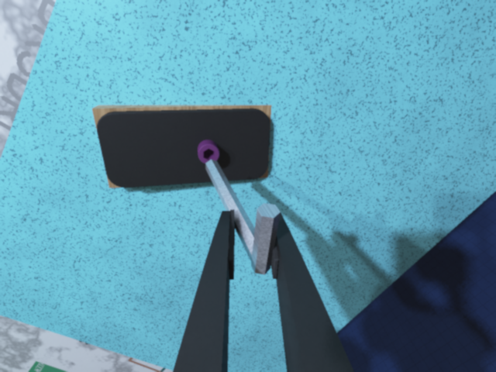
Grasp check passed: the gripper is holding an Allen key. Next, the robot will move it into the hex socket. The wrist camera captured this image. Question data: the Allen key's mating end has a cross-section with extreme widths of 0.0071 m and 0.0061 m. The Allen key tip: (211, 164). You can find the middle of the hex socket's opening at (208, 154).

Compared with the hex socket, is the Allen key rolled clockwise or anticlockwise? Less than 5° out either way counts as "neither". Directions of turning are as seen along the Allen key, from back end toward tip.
neither
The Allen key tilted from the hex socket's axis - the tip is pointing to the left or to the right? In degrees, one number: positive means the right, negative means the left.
-9
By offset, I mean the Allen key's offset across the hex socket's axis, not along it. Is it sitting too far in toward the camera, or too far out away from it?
Too far in toward the camera
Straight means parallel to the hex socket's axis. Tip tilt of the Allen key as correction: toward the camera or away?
As correction, the tip should be tilted 12° away from the camera.
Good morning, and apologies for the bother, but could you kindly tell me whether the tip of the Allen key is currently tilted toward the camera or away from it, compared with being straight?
Toward
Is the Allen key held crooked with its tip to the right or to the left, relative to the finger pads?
left
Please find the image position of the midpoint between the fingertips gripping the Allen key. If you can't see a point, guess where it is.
(250, 217)
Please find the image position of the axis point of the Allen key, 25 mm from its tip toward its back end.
(225, 192)
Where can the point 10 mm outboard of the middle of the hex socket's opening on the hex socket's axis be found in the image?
(210, 160)
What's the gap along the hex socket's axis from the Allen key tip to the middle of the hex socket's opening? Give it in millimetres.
20 mm
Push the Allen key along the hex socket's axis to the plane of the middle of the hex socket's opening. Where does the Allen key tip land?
(208, 152)
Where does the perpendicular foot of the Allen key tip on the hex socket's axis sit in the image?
(211, 166)
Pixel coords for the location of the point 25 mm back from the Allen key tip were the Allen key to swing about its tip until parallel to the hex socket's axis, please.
(215, 184)
